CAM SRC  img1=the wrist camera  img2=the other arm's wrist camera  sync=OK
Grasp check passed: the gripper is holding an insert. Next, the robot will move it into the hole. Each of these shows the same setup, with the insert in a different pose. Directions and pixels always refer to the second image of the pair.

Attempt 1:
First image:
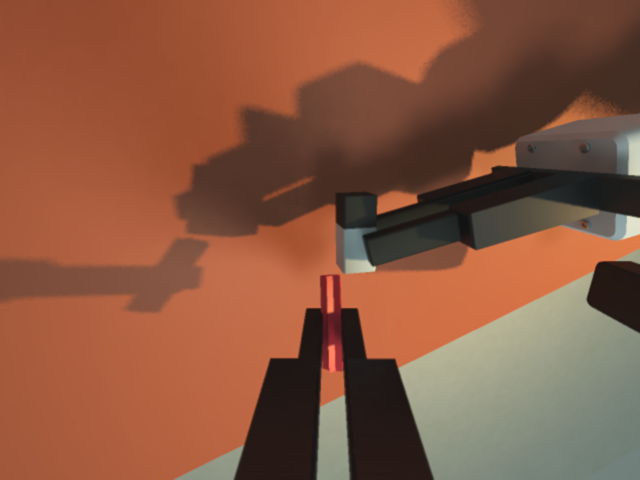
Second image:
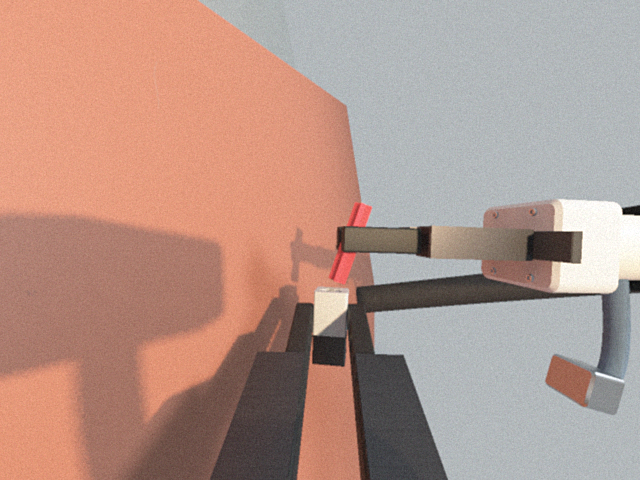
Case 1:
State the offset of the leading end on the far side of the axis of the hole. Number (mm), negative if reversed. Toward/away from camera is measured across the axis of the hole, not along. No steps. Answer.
14.0
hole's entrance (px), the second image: [331, 289]
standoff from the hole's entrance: 2.9 mm

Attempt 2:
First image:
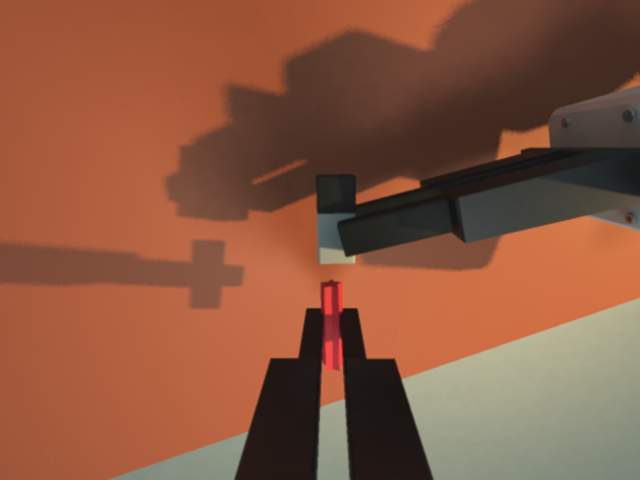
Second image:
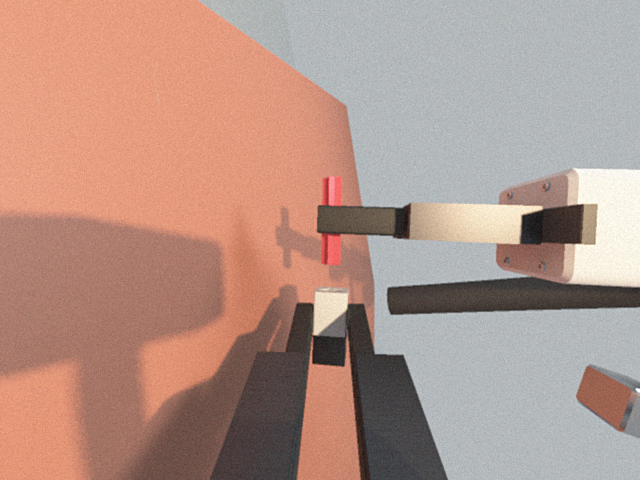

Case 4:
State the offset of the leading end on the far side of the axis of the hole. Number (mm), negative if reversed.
2.3
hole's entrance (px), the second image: [331, 289]
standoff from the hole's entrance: 14.7 mm

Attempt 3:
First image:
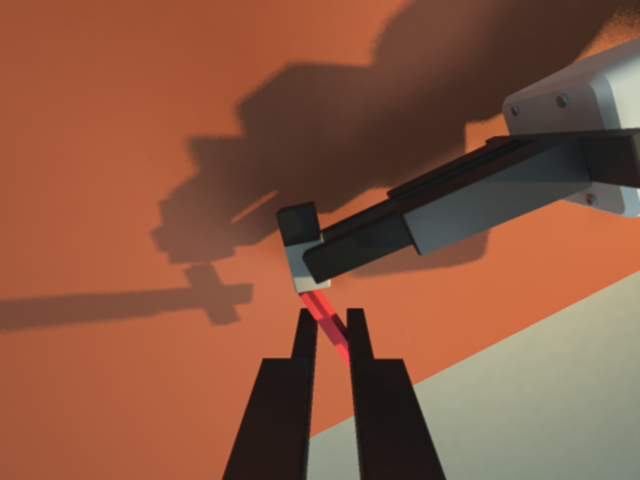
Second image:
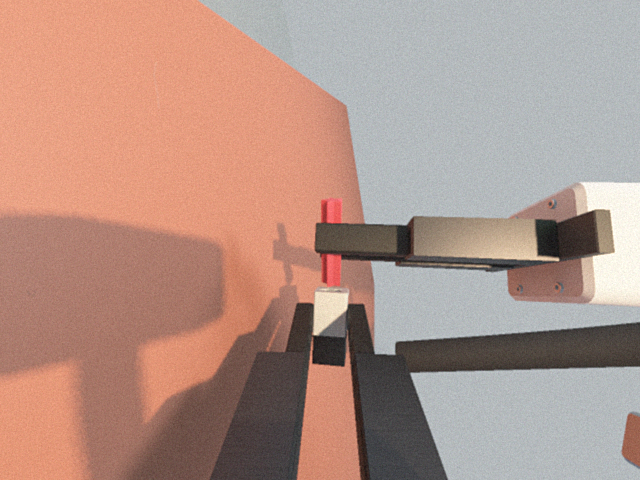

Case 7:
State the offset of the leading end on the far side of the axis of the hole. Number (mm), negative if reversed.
4.8
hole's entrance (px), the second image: [331, 289]
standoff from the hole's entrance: 3.3 mm

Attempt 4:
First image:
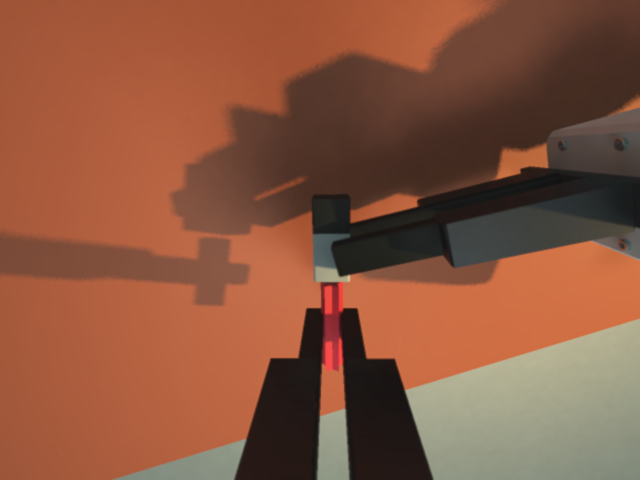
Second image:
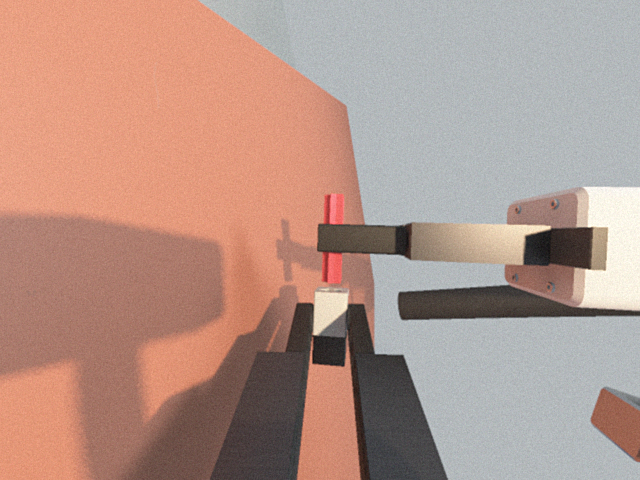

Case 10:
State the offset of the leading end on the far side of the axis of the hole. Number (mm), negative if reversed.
0.0
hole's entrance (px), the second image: [331, 289]
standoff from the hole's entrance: 4.5 mm
